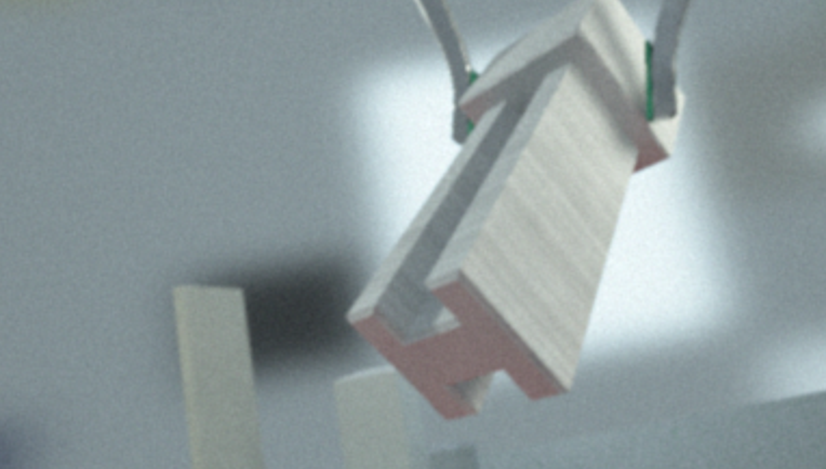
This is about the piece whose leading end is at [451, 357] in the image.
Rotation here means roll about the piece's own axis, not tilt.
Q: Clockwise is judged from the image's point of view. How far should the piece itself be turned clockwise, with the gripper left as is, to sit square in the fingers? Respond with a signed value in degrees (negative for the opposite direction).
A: 22
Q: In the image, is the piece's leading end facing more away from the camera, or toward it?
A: Toward
